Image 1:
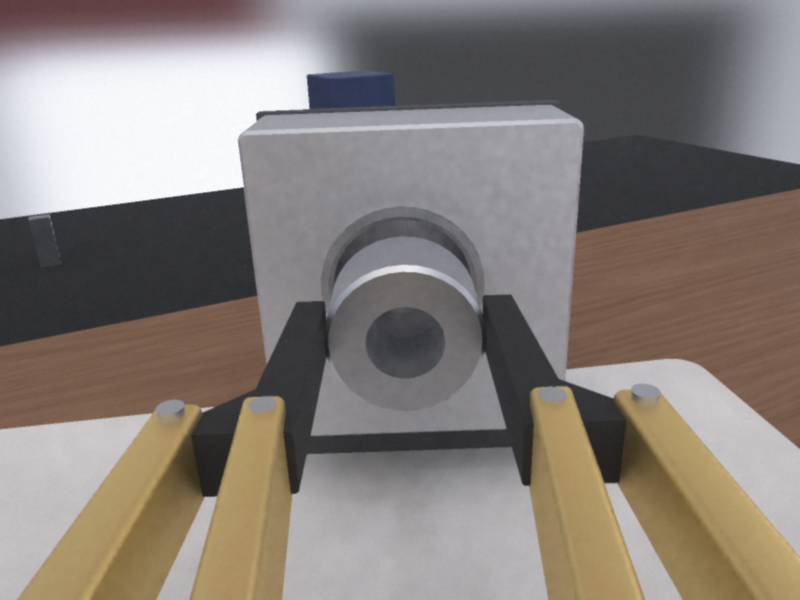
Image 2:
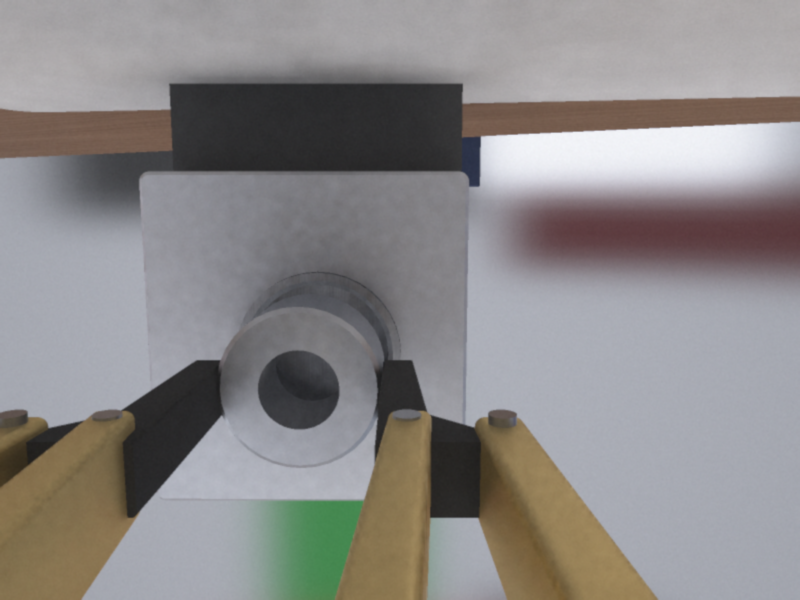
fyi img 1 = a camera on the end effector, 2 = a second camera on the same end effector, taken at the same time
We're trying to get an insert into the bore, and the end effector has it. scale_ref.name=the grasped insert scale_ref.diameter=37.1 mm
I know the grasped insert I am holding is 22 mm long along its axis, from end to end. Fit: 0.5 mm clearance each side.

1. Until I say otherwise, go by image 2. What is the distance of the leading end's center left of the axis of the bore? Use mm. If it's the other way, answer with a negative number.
+0.2
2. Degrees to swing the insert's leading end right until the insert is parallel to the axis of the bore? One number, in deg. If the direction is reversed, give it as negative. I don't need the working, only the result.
0
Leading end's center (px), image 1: (404,305)
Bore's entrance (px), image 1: (402,288)
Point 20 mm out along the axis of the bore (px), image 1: (403,319)
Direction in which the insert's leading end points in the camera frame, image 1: [-0.01, -0.39, 0.92]
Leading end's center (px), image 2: (311,366)
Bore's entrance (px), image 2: (318,354)
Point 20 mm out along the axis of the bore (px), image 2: (308,373)
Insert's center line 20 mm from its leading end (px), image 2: (299,388)
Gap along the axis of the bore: 12.1 mm
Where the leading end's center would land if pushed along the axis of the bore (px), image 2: (317,355)
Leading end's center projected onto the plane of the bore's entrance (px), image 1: (403,287)
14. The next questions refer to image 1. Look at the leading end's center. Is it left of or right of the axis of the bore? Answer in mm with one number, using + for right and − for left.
+0.2
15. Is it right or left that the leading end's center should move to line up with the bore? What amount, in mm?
Left, 0.2 mm
